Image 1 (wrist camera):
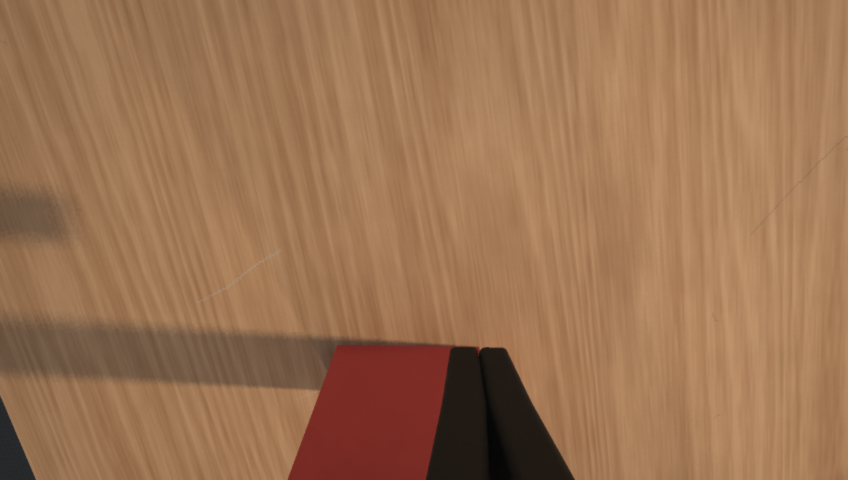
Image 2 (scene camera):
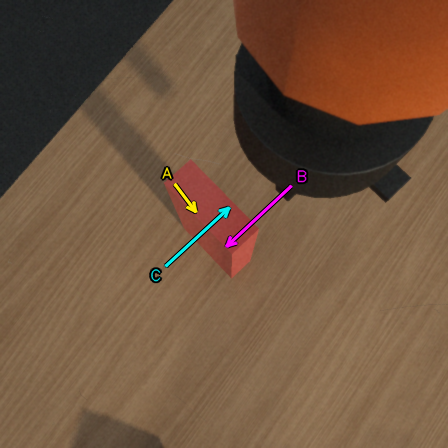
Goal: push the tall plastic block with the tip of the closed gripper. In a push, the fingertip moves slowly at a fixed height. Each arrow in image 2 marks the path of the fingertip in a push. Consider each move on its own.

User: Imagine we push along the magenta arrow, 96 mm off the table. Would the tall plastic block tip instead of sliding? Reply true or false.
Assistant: true

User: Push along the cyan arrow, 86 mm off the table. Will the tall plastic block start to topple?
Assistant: Yes.

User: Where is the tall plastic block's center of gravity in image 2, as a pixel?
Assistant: (214, 228)
